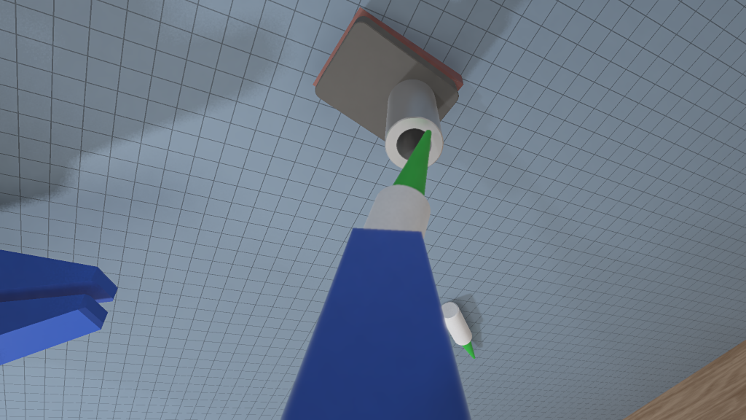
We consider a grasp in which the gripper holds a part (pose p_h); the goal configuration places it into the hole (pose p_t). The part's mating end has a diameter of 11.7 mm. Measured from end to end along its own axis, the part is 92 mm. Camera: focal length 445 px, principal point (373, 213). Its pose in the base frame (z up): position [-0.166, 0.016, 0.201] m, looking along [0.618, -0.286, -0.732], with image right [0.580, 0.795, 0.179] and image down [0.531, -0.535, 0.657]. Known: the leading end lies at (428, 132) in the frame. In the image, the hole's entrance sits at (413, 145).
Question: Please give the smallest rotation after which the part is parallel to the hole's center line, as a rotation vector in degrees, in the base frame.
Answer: [-14, 1, -4]
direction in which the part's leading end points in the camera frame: [0.26, -0.63, 0.73]
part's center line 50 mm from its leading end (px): (398, 220)
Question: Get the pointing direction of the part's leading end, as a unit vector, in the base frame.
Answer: [0.27, 0.33, -0.90]
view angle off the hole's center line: 24°
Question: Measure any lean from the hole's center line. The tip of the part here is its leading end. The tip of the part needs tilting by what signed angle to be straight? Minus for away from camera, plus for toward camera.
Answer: -6°
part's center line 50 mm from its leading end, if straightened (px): (437, 204)
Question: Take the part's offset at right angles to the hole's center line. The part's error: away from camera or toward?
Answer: Toward the camera.
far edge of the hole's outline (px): (415, 160)
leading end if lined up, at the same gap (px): (414, 150)
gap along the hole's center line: 4.7 mm
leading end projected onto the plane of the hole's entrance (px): (427, 127)
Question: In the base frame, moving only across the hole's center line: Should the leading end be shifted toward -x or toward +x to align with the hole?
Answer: +x
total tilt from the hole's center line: 14°
